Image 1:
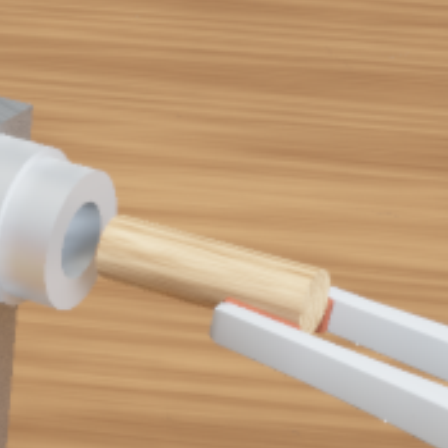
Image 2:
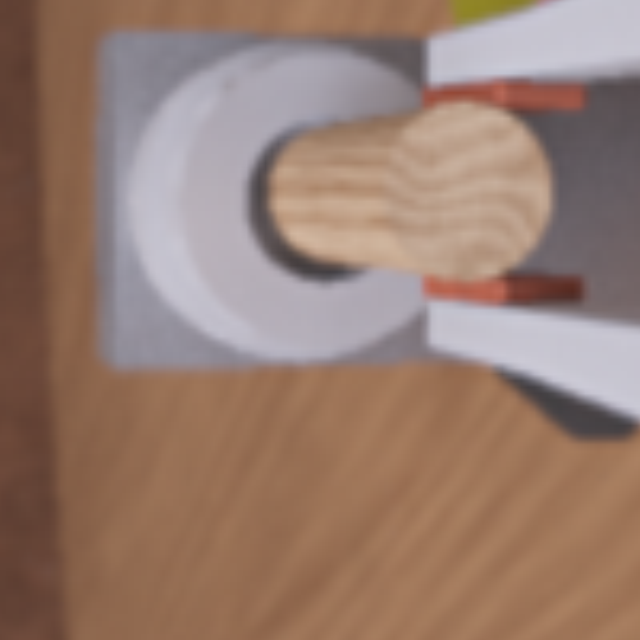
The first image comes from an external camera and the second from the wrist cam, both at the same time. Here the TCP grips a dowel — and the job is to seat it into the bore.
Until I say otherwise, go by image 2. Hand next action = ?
It's lined up and straight, so slide it straight in.
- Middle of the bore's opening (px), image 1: (81, 240)
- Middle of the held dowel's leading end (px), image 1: (112, 246)
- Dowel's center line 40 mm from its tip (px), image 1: (305, 300)
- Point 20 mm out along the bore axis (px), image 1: (174, 267)
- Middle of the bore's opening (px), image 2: (326, 201)
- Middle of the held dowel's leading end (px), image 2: (339, 192)
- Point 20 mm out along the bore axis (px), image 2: (377, 202)
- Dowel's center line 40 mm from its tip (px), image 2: (460, 191)
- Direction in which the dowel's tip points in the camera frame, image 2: [-0.28, 0.00, 0.96]
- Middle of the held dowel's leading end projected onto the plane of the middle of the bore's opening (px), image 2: (324, 192)
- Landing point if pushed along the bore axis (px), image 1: (83, 238)

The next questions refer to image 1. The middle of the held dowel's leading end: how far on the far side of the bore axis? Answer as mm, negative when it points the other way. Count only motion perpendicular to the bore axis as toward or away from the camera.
0.7
